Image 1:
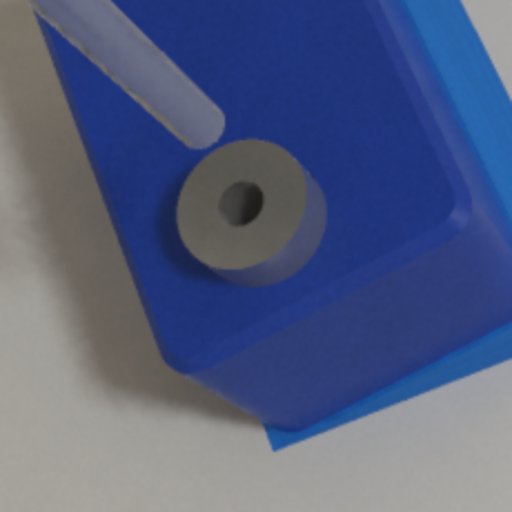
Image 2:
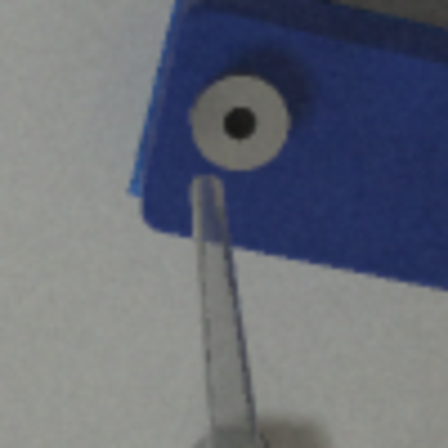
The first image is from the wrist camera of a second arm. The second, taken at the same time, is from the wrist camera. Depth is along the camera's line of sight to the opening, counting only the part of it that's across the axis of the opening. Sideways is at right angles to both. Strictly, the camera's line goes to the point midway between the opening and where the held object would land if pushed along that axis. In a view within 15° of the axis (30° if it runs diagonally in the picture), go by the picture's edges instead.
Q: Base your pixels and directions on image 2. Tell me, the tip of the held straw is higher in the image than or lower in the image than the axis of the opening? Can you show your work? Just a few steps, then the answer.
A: Tip at [206, 189], opening at [240, 123]
Gap along the axis ≈ 25.9 mm
Pushed straight in, it lands at [202, 148]
Its miss has a component of 24.5 px down in the image
Scale that way ≈ 5.36 px/mm
Offset = 24.5 / 5.36 = 4.6 mm
Final answer: lower
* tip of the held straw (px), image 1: [201, 126]
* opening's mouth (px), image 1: [241, 203]
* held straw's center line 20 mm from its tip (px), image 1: [104, 34]
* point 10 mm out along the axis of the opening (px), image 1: [204, 171]
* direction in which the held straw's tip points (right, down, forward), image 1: [0.23, 0.27, 0.93]
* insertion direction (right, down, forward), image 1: [0.23, 0.27, 0.93]
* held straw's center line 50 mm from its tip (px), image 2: [218, 299]
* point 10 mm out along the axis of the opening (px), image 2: [243, 137]
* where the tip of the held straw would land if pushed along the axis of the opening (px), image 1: [298, 217]
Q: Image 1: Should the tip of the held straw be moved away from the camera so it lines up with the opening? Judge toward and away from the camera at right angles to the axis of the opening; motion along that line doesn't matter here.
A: yes
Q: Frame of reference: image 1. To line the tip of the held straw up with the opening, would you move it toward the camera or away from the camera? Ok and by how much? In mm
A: away, 7.5 mm
